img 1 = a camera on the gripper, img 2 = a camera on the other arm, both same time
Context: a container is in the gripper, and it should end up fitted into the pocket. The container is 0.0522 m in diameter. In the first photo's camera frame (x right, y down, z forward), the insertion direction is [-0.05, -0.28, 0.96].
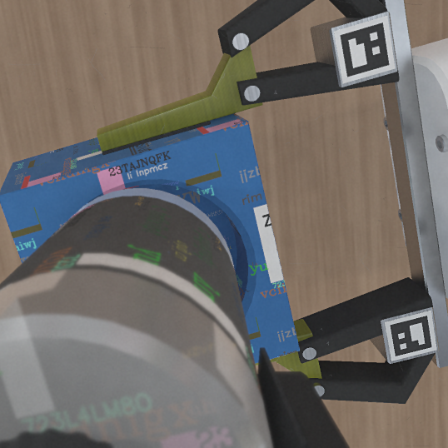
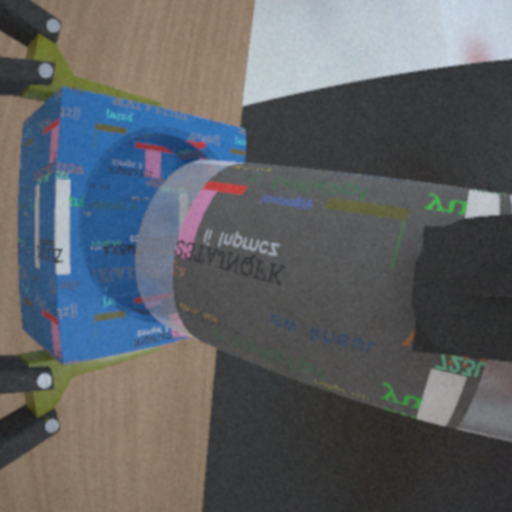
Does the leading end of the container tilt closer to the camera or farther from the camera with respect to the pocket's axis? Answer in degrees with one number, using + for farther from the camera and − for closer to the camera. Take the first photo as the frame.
9

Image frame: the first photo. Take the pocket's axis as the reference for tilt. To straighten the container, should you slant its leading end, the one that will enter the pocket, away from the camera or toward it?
toward

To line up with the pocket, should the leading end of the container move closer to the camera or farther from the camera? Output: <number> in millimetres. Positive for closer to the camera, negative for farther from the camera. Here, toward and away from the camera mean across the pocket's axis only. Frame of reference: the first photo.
-6.3

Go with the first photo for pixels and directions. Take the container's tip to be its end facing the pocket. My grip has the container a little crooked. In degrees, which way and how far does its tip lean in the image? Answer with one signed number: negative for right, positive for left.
-9°

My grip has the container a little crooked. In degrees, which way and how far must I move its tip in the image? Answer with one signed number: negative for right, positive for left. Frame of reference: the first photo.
9°
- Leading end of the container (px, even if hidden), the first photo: [140, 278]
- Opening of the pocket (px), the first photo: [152, 281]
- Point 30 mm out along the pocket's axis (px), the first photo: [167, 328]
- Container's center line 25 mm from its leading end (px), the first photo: [131, 307]
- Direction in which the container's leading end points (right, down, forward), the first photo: [0.14, -0.17, 0.97]
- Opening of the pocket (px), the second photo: [170, 224]
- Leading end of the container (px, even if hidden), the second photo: [197, 245]
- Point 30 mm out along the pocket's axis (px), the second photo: [238, 224]
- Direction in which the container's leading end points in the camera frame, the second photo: [-0.83, -0.15, 0.54]
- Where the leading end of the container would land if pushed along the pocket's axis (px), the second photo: [178, 244]
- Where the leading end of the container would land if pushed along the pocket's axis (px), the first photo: [137, 265]
